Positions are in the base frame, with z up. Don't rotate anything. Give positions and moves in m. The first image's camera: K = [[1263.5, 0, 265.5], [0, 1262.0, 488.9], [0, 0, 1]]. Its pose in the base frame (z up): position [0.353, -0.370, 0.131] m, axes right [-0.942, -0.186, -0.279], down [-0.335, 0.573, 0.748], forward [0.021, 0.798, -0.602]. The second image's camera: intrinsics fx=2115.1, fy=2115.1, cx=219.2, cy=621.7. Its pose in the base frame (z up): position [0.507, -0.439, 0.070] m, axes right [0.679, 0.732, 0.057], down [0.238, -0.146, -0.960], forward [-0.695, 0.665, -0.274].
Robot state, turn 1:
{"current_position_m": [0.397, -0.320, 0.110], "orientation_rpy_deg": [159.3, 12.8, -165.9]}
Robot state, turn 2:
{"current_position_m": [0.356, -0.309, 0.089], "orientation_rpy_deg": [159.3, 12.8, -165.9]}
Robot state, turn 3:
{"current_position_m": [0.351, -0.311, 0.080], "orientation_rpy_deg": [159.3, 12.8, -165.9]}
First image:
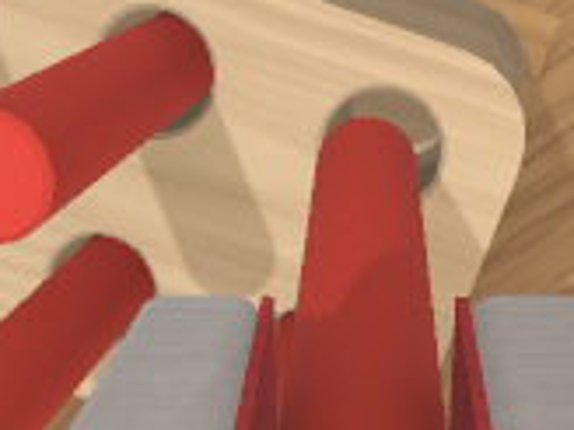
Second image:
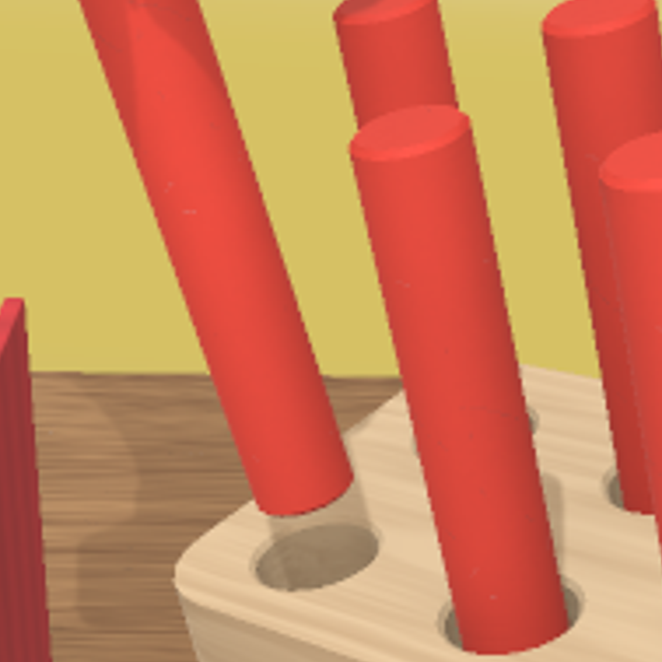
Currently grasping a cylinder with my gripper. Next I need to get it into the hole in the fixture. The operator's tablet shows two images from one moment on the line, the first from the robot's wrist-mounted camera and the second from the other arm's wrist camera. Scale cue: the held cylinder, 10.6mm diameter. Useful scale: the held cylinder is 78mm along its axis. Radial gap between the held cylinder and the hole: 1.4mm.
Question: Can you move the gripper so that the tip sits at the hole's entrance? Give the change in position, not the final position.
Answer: [-0.001, 0.003, -0.007]
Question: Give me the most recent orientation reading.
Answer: [159.3, 12.8, -165.9]
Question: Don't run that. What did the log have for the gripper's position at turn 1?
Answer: [0.397, -0.320, 0.110]
